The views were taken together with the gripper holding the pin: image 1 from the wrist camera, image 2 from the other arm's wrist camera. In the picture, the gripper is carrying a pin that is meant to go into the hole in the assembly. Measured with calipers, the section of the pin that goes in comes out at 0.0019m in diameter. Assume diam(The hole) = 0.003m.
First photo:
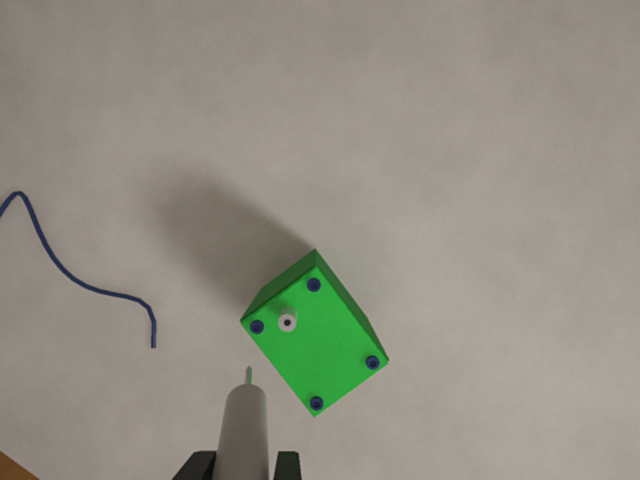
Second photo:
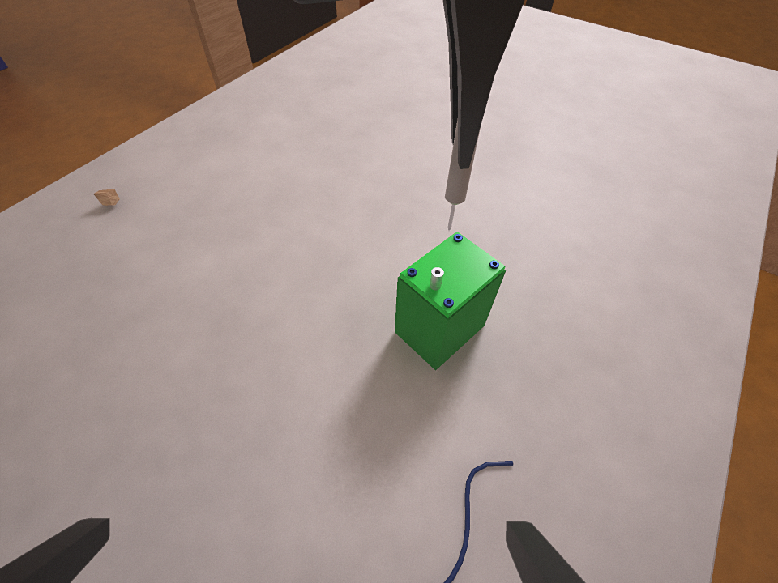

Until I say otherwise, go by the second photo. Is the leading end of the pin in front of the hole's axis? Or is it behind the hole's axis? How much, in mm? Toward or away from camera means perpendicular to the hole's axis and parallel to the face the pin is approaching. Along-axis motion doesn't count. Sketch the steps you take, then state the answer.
The second photo: tip at [448, 231], hole at [437, 272]
The first photo: tip at [249, 365], hole at [287, 322]
Let g be the gap along the axis, d the offset away from the second photo's camera, and s the offset to the right in the second photo
s ≈ 2.0 mm
In the second photo it looks 21.8 mm out along the axis: 0.62 g + 0.78 d = 21.8
In the first photo it looks -8.2 mm across the axis (right is positive): 0.99 d - 0.1 s = -8.2
Solving: g = 45.3 mm, d = -8.1 mm
So: In front, 8.1 mm
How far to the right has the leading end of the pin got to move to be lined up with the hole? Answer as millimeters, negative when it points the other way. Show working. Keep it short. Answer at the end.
Tip at [448, 231], hole at [437, 272]
Gap along the axis ≈ 45.0 mm
Pushed straight in, it lands at [439, 283]
Its miss has a component of 3.3 px to the right
Scale that way ≈ 1.65 px/mm
Offset = 3.3 / 1.65 = 2.0 mm
So: -2.0
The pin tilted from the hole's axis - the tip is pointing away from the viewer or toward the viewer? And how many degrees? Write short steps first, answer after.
If it were straight, the pin would be seen about 44° from end-on
It's seen about 52° from end-on
Its back end leans 52 - 44 = 8° away from the viewer, so its tip points toward the viewer
So: Toward, 8°
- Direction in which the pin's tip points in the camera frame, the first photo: [-0.15, -0.12, 0.98]
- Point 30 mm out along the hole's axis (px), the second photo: [443, 239]
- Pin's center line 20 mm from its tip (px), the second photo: [454, 198]
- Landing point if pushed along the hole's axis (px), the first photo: [267, 321]
